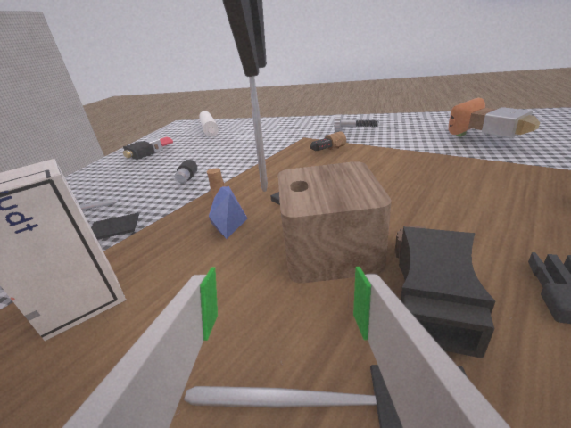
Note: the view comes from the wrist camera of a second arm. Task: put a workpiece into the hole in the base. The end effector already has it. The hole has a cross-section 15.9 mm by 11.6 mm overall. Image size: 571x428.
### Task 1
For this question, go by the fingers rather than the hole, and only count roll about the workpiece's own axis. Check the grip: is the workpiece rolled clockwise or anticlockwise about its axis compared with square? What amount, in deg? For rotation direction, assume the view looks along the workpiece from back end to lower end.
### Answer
Hard to tell from this view: somewhere between 7° clockwise and 31° anticlockwise. A closer look or another angle would help.

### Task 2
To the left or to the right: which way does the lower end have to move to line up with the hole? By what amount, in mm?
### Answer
Right, 22 mm

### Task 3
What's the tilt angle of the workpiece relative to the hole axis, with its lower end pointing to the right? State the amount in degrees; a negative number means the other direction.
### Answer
-2

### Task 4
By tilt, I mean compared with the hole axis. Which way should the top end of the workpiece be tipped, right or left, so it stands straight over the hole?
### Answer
It should be tipped left.

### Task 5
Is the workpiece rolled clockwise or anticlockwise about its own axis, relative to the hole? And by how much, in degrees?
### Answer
Can't tell exactly from this view: probably between 35° clockwise and 3° anticlockwise. A closer look or another angle would help.

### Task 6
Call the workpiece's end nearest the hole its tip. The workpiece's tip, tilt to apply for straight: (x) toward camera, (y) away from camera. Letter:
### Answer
y

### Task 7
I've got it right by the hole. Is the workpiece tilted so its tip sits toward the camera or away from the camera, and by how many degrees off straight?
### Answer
Tip toward the camera, 4°
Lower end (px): [264, 190]
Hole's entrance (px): [299, 186]
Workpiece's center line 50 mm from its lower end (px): [255, 108]
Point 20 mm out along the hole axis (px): [296, 156]
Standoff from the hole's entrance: 1 mm
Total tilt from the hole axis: 4°
